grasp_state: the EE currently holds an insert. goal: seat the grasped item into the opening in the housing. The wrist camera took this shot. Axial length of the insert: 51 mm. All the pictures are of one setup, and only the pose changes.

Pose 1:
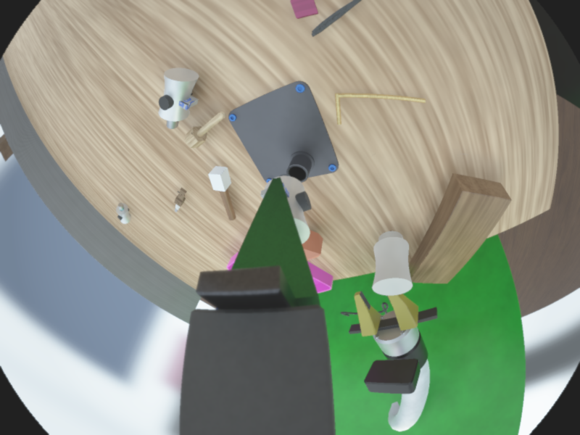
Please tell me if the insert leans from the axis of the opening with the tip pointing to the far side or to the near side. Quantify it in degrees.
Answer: Far side, 7°

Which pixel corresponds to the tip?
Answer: [284, 180]

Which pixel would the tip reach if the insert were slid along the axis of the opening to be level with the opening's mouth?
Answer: [286, 175]

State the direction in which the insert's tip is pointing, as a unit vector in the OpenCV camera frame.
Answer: [-0.02, -0.71, 0.70]

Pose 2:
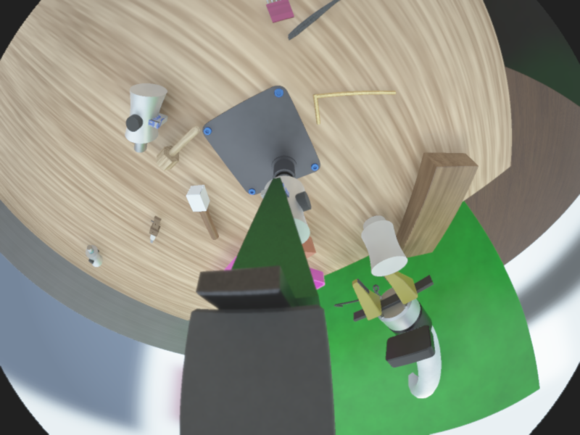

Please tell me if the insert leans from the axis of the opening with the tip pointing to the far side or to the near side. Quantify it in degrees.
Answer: 0°

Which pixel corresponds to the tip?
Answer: [284, 180]

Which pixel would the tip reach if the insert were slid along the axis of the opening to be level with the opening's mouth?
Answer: [284, 179]

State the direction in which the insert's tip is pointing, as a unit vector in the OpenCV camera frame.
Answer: [-0.02, -0.71, 0.70]

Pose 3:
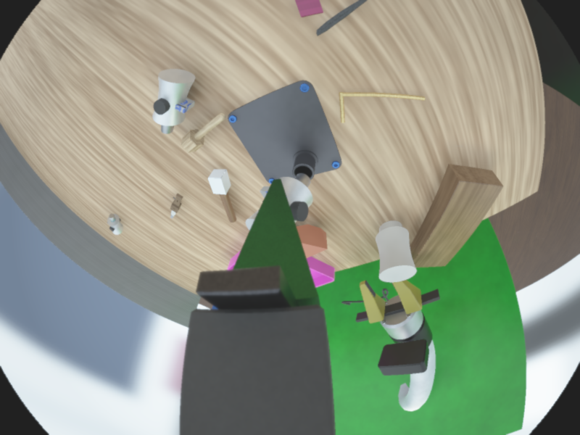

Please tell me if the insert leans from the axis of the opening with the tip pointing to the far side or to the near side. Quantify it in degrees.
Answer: Near side, 9°

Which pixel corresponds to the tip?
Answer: [303, 179]

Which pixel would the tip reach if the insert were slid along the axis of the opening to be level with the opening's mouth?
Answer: [304, 172]

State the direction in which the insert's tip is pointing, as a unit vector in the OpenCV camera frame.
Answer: [0.48, -0.73, 0.49]
